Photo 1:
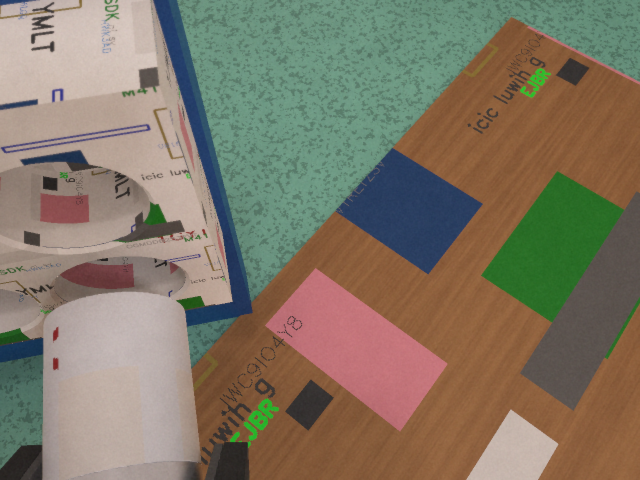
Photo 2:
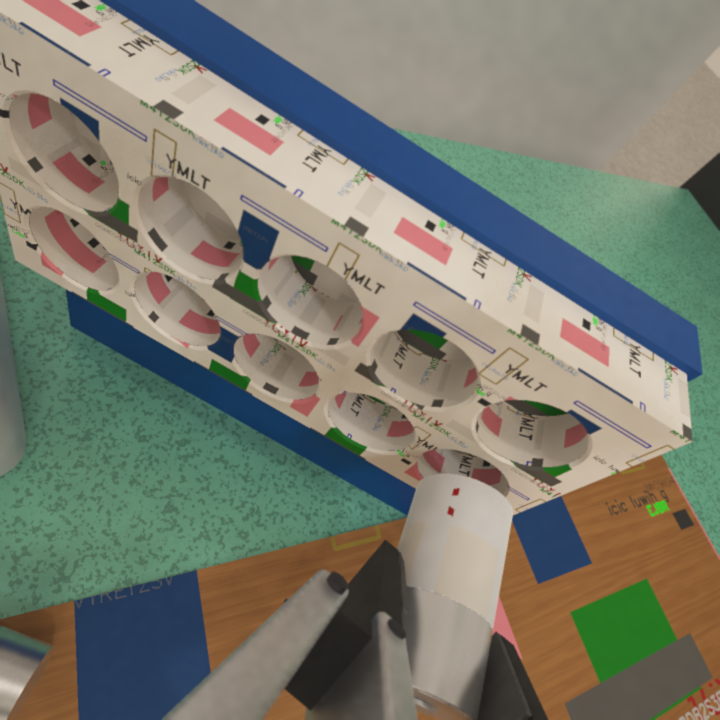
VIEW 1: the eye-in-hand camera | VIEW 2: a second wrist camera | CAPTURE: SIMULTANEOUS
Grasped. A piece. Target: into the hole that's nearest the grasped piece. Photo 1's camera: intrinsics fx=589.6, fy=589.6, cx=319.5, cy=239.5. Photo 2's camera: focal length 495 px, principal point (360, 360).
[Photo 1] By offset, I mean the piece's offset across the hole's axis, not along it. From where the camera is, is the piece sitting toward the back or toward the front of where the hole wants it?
front
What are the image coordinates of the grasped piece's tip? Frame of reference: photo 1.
(117, 319)
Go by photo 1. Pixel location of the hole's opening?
(122, 287)
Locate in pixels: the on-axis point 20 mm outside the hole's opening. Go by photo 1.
(126, 359)
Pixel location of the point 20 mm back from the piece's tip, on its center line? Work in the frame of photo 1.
(121, 398)
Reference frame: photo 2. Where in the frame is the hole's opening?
(460, 478)
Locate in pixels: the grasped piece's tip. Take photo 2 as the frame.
(463, 500)
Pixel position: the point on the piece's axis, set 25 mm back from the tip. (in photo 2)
(446, 570)
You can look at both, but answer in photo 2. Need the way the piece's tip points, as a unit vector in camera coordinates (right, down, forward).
[0.35, -0.70, 0.62]
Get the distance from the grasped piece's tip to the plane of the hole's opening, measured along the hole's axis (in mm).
11.6 mm
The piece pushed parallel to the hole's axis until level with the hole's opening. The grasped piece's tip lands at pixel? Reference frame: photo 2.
(470, 472)
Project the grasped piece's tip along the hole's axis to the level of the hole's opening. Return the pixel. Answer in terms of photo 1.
(114, 277)
